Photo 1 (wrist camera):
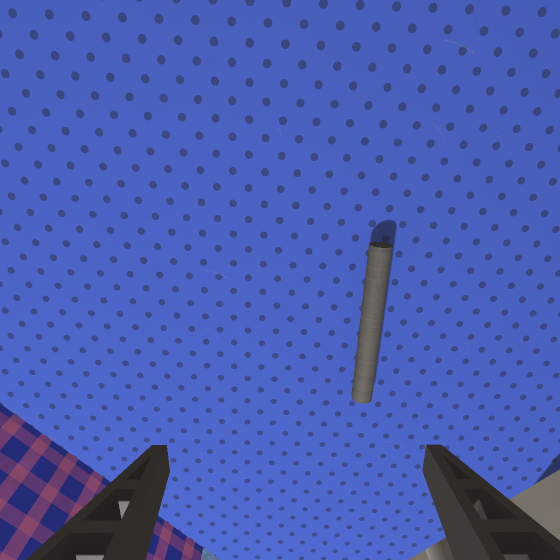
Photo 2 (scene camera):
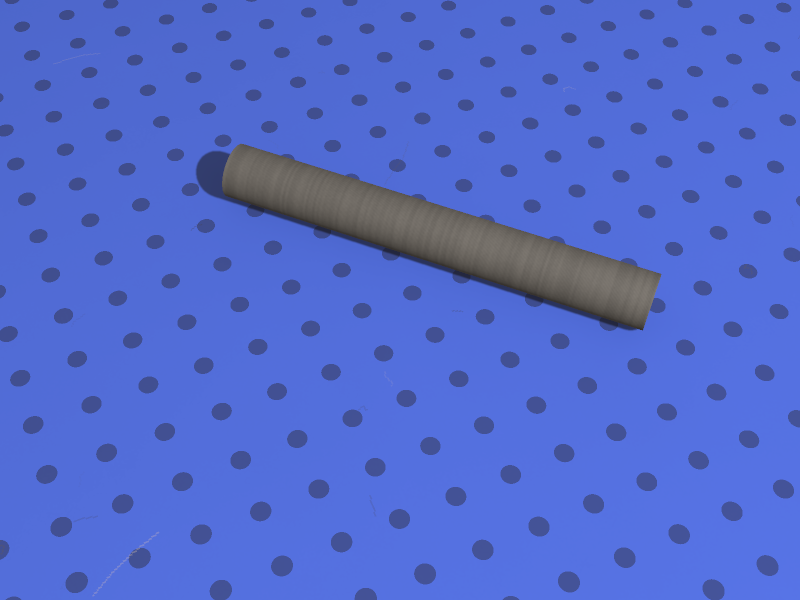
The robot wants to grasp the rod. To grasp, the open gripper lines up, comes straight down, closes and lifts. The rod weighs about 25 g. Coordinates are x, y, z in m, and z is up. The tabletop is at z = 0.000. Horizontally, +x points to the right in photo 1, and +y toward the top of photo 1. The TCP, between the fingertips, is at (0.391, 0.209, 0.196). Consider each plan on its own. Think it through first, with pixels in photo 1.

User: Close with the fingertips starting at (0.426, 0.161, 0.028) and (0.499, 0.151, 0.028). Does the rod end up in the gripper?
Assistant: Open fingertips: (334, 333) and (434, 345)
Their height above the table: 0.028 m
Way in: clear.
Between the pads: nothing. They close 0.011 m short of it.
Answer: No.

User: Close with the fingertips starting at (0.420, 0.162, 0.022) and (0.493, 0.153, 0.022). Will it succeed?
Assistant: Open fingertips: (324, 328) and (423, 339)
Their height above the table: 0.022 m
Way in: clear.
Between the pads: nothing. They close 0.005 m short of it.
Answer: No.

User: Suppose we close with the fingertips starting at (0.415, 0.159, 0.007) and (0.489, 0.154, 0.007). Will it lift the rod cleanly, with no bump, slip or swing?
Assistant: Open fingertips: (316, 323) and (412, 328)
Their height above the table: 0.007 m
Way in: clear.
The fingers overlap it by 0.009 m from their tips.
Width at the pads: 0.016 m
Once gripped, the pads press on it head-on.
Weight: about 25 g
Center of mass: (370, 326), 0.001 m horizontally from the middle of where it's gripped
The pads can hold that.
Answer: Yes.
